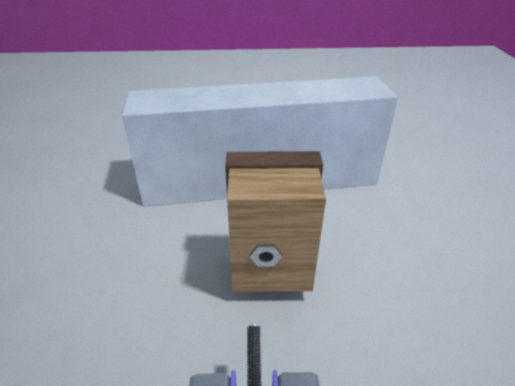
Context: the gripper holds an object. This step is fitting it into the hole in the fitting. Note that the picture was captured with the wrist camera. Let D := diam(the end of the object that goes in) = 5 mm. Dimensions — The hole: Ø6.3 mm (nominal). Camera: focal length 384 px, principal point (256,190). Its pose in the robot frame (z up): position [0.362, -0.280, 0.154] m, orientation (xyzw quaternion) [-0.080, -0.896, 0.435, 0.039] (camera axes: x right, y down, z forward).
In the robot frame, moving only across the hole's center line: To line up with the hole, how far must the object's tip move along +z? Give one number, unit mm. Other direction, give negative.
-2
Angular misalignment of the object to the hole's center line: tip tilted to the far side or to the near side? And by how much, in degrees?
near side, 17°
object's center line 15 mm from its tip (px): (254,374)
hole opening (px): (266,257)
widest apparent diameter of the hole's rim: 15 px
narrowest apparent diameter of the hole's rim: 10 px
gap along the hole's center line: 33 mm
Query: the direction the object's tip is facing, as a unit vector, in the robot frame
[-0.16, -0.94, 0.29]
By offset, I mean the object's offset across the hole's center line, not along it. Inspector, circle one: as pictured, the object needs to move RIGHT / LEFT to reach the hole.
Right
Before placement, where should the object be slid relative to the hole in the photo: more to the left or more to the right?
It should be slid more to the right.
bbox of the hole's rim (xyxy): [258, 251, 273, 262]
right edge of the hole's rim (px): (273,256)
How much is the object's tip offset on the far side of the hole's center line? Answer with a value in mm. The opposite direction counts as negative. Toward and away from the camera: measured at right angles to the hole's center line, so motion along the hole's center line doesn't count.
-2
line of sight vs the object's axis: 75°
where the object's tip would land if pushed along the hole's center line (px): (253,254)
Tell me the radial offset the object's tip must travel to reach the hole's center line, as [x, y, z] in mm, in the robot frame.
[-5.1, 0.9, -1.7]
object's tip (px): (253,326)
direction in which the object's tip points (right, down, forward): [-0.01, -0.82, 0.57]
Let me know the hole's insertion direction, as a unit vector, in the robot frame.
[-0.17, -0.99, 0.00]
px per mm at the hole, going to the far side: 1.6
